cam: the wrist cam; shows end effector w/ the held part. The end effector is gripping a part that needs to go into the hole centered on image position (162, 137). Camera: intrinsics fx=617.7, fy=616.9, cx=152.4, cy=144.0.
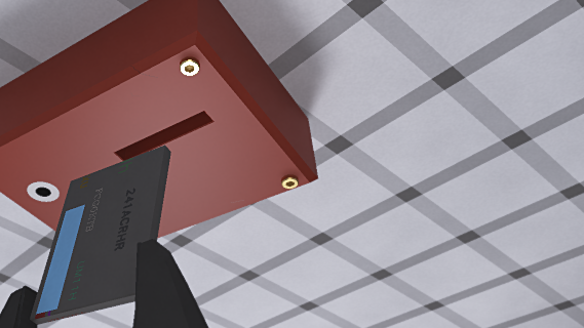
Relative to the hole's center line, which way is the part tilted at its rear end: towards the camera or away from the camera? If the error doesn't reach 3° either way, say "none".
none
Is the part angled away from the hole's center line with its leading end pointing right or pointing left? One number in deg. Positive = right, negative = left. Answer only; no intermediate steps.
5
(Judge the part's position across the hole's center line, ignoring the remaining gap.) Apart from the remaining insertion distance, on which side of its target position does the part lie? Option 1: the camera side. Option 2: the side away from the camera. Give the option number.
1
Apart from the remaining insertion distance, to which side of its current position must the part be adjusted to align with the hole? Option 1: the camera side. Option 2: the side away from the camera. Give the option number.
2
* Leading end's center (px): (118, 166)
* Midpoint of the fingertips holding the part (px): (86, 270)
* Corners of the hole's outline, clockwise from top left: (114, 152), (203, 111), (213, 121), (124, 161)
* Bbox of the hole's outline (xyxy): [114, 111, 213, 161]
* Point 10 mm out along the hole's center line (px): (160, 170)
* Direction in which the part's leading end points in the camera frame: [0.14, -0.72, 0.68]
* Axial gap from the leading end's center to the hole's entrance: 19.9 mm
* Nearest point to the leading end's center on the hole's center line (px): (158, 205)
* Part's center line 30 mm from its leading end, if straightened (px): (103, 302)
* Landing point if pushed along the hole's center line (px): (126, 98)
